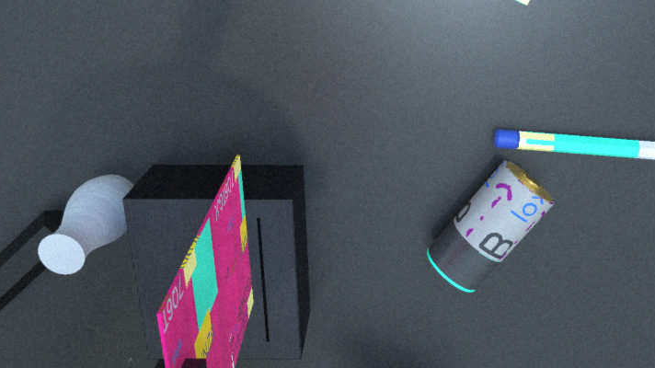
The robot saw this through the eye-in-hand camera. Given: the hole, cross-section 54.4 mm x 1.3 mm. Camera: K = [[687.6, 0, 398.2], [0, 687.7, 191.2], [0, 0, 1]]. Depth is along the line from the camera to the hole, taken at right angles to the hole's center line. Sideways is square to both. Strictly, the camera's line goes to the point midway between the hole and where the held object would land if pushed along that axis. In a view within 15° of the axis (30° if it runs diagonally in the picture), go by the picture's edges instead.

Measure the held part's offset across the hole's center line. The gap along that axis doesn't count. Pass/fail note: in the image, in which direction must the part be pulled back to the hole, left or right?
Right
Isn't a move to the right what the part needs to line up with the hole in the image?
Yes
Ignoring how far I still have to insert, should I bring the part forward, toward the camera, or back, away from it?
I should bring it back.
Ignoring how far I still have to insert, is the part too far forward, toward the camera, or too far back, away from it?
It's too far forward.
